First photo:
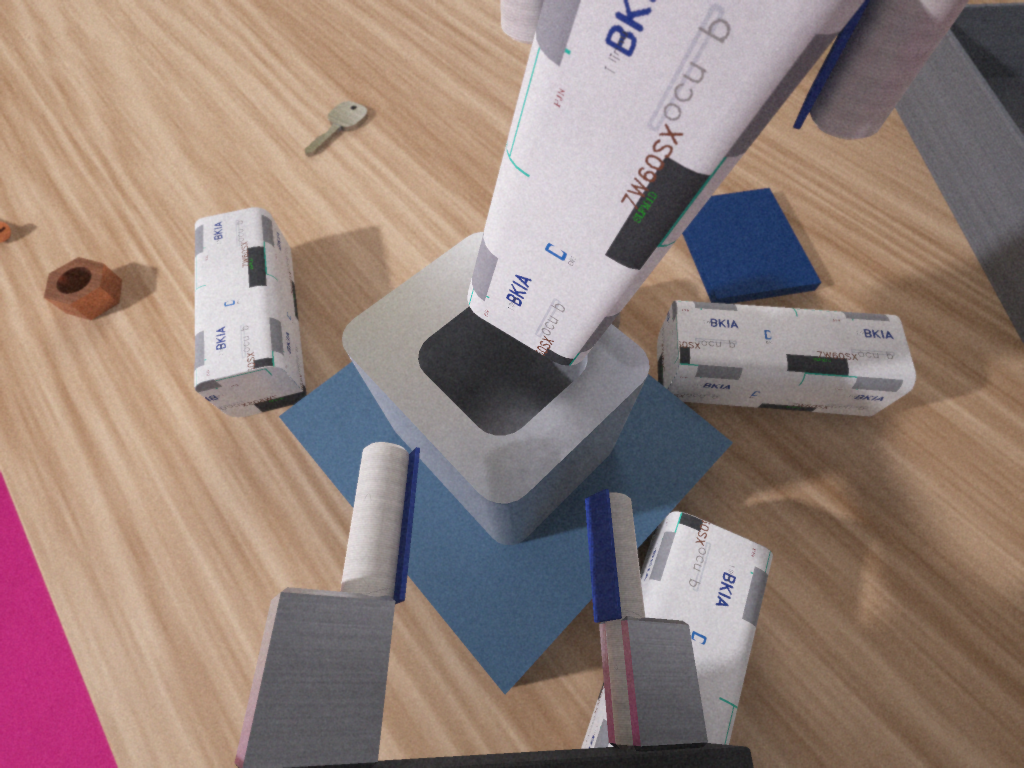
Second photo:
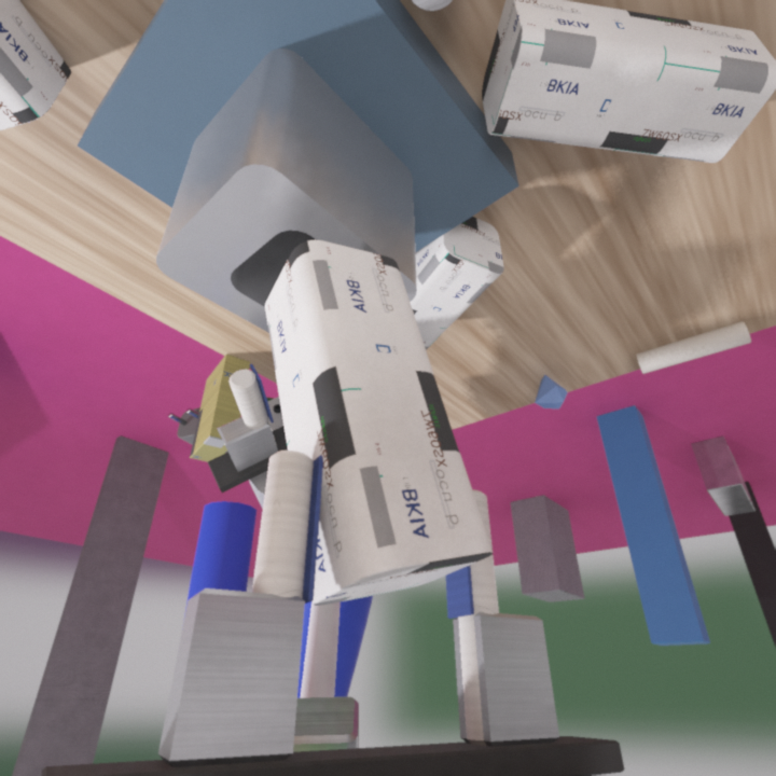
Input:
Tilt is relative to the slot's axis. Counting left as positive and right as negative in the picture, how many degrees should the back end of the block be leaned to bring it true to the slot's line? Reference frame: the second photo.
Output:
14.1°
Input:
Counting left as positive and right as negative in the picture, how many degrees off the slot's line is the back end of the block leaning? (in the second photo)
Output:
-14.1°
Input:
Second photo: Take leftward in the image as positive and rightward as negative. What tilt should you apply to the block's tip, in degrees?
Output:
-14.1°
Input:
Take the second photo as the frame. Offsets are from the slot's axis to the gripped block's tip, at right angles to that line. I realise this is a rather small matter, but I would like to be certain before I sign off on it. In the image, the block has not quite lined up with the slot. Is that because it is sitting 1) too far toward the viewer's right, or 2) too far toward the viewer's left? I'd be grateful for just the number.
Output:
1
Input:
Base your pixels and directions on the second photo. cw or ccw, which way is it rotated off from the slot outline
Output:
ccw
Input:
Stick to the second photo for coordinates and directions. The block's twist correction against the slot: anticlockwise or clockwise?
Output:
The twist correction is clockwise.
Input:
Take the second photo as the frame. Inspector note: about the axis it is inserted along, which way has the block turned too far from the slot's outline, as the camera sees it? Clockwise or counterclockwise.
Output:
counterclockwise
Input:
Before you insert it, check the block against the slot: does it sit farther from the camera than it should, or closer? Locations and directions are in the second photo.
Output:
Closer
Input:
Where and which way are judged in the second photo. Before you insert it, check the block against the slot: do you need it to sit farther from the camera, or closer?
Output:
Farther
